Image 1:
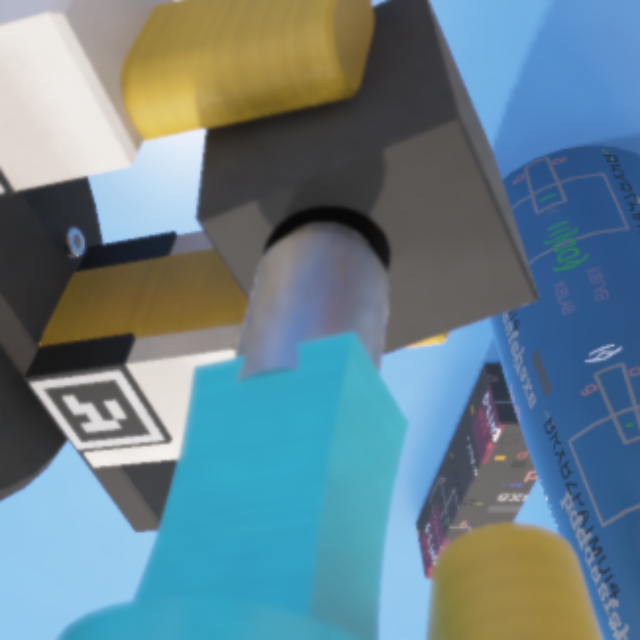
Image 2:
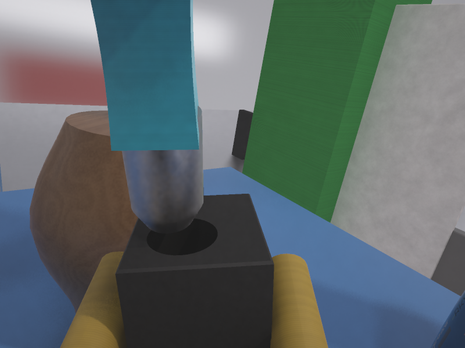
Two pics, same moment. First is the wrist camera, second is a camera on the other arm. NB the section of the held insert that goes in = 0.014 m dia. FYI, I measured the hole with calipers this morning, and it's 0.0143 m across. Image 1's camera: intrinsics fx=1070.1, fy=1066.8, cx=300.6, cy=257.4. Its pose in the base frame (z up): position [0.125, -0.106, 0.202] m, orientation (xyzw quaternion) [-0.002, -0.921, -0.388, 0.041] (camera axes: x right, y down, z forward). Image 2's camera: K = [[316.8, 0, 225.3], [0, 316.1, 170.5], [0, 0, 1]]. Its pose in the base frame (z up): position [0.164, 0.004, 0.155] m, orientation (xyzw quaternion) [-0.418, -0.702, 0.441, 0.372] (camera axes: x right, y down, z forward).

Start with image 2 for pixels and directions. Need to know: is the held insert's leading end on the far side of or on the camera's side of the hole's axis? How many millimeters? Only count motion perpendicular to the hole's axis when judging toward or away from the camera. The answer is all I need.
1.5 mm to the far side
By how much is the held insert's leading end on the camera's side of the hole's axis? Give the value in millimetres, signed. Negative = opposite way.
-1.5
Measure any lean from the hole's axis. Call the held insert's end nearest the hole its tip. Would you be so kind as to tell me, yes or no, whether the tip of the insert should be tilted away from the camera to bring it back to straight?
No
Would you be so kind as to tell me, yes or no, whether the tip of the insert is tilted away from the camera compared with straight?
Yes
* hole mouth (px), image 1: (326, 258)
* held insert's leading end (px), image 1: (328, 256)
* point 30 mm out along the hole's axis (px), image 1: (339, 458)
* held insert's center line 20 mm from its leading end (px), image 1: (301, 399)
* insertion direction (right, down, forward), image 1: [-0.02, -0.59, 0.80]
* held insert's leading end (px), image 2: (169, 217)
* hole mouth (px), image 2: (182, 234)
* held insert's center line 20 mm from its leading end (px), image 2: (161, 125)
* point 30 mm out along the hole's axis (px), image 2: (171, 82)
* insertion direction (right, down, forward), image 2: [0.02, 0.94, 0.34]
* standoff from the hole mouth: 3.5 mm
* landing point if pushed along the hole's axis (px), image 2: (170, 232)
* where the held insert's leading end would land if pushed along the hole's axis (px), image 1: (327, 238)
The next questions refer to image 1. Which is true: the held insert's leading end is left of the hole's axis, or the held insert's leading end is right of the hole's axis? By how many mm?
0.2 mm right
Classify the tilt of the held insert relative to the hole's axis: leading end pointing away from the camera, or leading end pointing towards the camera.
towards
